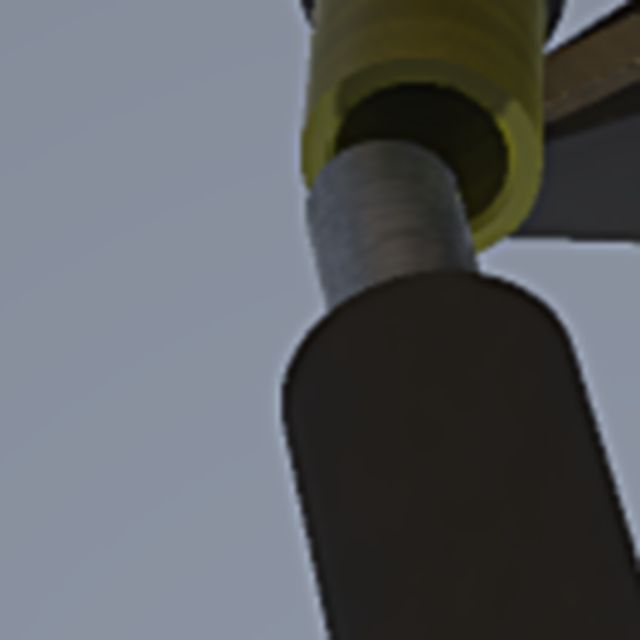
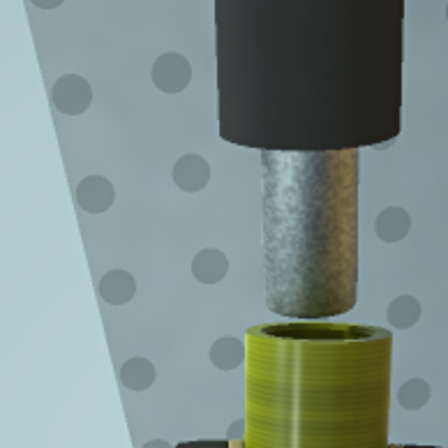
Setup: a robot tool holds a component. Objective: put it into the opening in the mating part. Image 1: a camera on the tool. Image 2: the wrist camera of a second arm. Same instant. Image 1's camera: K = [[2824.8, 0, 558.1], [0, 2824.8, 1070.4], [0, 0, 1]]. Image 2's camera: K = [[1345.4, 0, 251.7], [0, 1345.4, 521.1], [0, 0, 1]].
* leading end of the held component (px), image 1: (380, 202)
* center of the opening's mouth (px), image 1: (421, 164)
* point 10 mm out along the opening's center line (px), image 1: (415, 265)
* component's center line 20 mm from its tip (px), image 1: (436, 418)
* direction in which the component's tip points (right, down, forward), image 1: [-0.20, -0.80, 0.56]
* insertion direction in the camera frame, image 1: [0.01, -0.80, 0.59]
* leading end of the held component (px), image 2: (310, 303)
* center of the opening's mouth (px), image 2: (318, 331)
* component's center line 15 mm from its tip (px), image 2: (309, 158)
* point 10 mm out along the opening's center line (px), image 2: (321, 232)
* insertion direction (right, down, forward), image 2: [-0.01, 0.96, 0.28]
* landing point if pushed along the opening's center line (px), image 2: (309, 327)
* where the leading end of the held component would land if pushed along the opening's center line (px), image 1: (382, 177)

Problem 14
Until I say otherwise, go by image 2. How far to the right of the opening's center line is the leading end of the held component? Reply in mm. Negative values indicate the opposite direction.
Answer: -1

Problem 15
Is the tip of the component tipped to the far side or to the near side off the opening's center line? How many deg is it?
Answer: 12 degrees to the far side

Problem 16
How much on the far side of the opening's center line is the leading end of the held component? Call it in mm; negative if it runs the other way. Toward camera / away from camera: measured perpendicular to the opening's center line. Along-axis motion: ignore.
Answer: 2

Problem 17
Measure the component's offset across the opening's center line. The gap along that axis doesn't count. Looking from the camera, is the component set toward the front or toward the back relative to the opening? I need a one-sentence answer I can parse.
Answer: It is set toward the back.

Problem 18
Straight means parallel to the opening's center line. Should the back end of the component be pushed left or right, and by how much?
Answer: Right, 2°

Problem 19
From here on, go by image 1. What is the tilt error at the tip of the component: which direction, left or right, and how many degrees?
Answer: Left, 12°

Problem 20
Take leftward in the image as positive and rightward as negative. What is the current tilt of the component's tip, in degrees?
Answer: 12°
